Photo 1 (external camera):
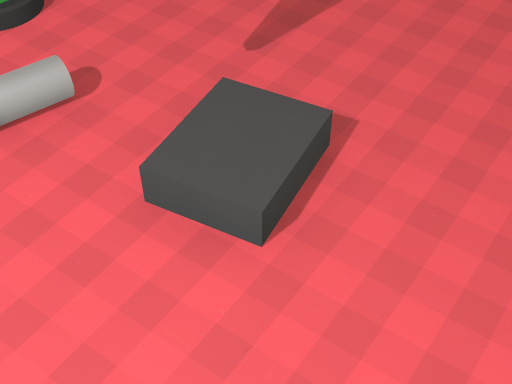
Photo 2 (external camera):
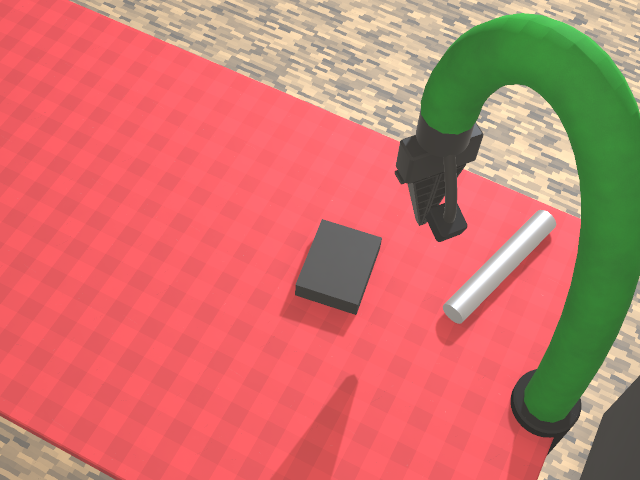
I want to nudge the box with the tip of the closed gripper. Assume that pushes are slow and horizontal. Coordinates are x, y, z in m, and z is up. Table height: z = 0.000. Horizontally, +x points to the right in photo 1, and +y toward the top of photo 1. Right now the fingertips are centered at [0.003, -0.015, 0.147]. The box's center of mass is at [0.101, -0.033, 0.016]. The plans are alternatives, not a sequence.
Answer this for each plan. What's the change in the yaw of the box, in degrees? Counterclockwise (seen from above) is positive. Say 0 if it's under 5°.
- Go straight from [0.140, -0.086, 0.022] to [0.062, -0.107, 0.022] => -26
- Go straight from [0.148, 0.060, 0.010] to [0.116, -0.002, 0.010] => 0
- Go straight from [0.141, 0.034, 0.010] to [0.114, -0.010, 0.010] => 0
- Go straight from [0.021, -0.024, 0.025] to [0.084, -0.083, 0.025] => 40
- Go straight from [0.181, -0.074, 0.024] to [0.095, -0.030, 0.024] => 0
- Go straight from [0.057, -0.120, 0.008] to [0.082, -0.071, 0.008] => 0
